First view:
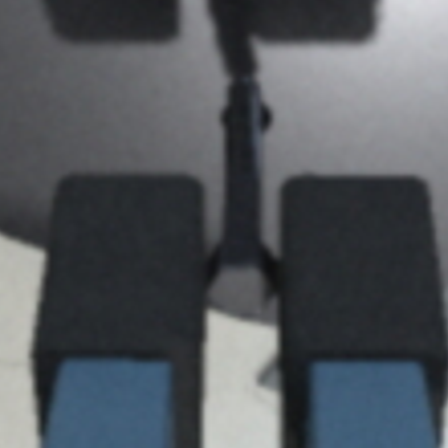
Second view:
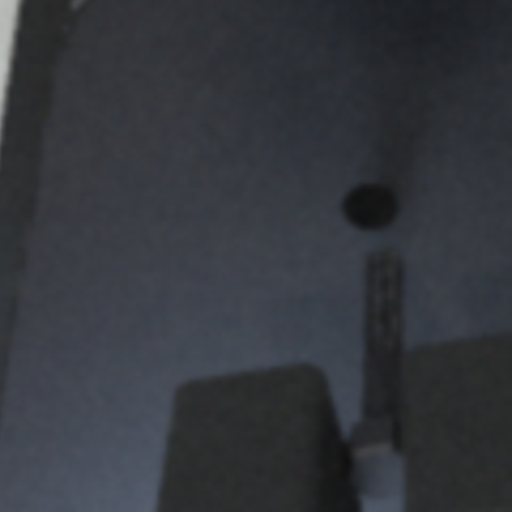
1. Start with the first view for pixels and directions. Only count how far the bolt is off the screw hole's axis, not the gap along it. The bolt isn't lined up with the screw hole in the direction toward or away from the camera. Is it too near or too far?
Too near
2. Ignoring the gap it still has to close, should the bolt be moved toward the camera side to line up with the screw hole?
No
